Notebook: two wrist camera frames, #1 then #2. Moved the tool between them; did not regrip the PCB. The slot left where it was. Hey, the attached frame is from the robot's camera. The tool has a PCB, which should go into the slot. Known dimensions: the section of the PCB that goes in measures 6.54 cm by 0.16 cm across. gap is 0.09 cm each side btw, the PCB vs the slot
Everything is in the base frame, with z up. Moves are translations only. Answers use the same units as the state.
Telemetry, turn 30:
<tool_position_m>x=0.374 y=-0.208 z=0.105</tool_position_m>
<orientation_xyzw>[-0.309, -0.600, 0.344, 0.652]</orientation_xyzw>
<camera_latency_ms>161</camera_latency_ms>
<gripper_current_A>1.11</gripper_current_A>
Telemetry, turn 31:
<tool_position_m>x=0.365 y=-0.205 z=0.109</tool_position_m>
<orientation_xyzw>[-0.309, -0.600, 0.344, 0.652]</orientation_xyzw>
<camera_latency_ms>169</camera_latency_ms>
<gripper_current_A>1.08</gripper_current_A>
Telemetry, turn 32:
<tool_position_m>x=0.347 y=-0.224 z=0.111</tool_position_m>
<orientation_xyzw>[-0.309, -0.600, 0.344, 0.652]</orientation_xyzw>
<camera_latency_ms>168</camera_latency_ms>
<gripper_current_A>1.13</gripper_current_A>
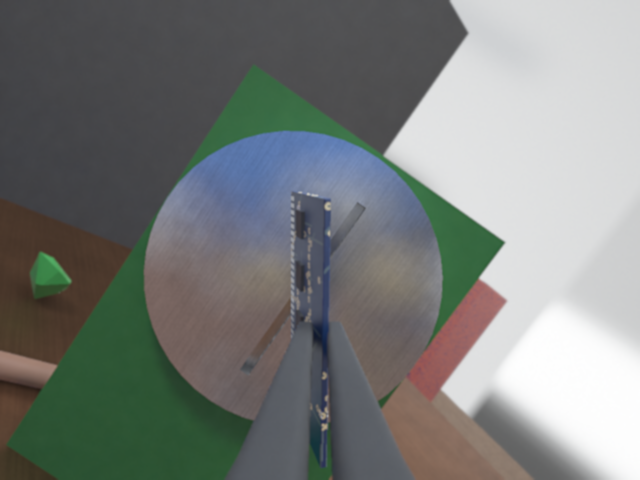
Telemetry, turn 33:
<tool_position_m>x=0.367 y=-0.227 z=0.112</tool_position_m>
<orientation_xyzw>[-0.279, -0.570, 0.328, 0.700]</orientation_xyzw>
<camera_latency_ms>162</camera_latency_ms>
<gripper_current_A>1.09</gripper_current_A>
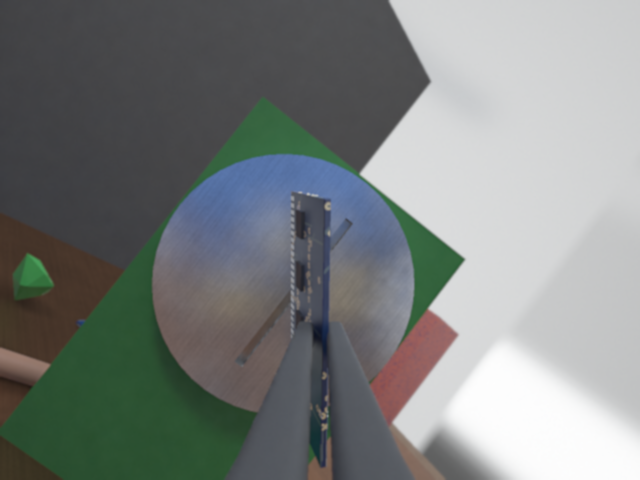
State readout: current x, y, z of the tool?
x=0.367 y=-0.227 z=0.112

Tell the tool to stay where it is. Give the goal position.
x=0.367 y=-0.227 z=0.112

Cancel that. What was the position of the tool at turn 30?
x=0.374 y=-0.208 z=0.105
